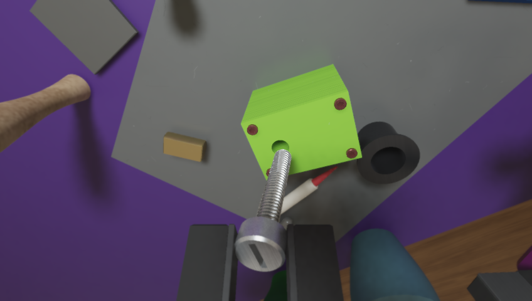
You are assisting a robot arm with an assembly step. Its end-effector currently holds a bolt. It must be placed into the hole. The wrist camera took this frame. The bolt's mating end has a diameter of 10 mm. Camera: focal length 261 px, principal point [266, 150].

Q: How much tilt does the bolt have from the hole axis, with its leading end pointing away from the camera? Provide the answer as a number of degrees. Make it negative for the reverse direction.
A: 0
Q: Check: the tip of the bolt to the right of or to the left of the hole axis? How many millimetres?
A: 1.9 mm right
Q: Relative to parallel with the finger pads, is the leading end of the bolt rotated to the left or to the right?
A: right
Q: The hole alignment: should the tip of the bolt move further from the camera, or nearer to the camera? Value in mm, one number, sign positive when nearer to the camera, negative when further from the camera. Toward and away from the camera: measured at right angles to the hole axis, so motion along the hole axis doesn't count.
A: -3.9
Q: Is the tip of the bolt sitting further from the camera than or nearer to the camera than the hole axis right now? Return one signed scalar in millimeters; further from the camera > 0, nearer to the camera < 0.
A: -3.9
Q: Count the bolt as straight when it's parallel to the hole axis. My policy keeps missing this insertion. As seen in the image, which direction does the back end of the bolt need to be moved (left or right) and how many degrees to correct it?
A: Right, 6 degrees
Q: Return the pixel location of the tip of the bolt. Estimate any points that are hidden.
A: [283, 156]
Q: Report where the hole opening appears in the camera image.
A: [280, 147]
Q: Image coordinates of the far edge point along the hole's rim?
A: [280, 155]
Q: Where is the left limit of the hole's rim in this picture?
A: [271, 147]
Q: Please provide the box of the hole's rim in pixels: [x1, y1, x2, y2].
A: [271, 140, 289, 155]
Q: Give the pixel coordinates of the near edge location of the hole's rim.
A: [280, 140]
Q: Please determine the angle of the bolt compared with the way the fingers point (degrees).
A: 24
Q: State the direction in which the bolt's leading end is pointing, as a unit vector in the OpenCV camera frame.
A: [0.19, -0.52, 0.83]
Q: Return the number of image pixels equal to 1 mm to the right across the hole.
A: 1.6
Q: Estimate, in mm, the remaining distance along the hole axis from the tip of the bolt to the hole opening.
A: 15.3 mm
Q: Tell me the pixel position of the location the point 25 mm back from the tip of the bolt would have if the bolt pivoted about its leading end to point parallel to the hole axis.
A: [281, 184]
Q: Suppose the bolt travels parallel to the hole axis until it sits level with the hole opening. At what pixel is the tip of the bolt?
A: [283, 142]
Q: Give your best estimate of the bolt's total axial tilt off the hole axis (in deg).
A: 6
